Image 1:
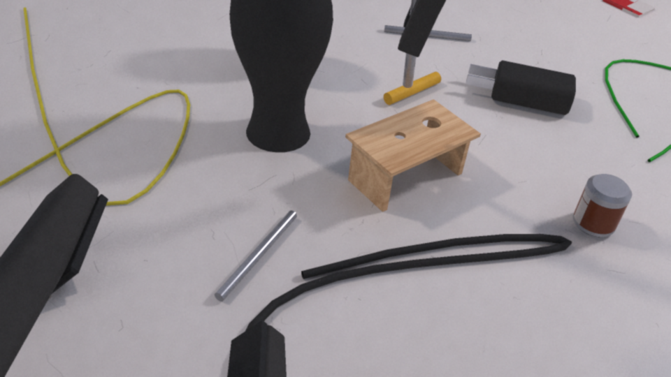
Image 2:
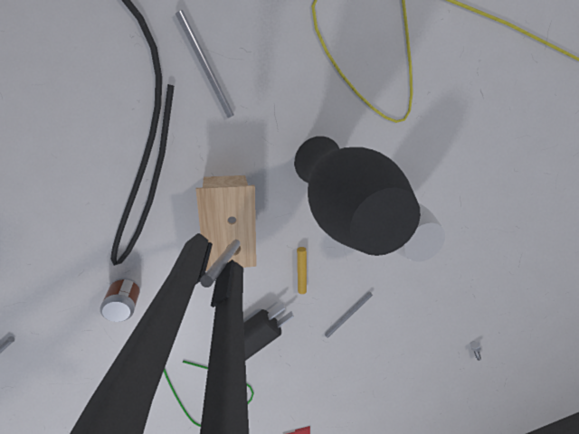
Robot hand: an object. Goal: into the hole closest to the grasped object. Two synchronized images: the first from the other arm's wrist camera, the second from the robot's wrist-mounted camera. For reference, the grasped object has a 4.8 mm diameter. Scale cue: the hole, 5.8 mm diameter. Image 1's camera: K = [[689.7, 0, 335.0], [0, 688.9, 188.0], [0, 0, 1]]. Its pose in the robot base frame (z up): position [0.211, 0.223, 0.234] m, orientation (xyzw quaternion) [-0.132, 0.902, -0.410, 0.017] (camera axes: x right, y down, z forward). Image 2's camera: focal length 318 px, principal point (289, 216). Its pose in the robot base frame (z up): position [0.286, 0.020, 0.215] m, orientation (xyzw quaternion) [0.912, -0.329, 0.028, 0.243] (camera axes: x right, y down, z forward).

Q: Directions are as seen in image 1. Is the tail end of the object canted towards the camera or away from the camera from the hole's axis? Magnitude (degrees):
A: Towards, 21°
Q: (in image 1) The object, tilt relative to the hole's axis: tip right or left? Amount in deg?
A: Right, 2°
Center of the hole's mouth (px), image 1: (400, 135)
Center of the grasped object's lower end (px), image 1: (407, 83)
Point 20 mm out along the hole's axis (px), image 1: (405, 102)
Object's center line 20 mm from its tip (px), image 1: (410, 56)
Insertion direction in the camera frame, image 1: [-0.08, 0.74, 0.66]
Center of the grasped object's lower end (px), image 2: (236, 243)
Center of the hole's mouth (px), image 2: (231, 220)
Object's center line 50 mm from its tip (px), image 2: (213, 272)
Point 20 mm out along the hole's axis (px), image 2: (233, 235)
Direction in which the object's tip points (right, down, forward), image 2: [0.02, -0.15, 0.99]
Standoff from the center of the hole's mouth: 30.1 mm
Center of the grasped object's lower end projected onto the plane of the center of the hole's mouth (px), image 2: (233, 220)
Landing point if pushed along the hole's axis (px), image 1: (398, 135)
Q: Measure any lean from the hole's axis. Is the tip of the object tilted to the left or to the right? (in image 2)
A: The tip is tilted to the right.
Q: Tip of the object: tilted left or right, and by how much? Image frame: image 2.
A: Right by 12°
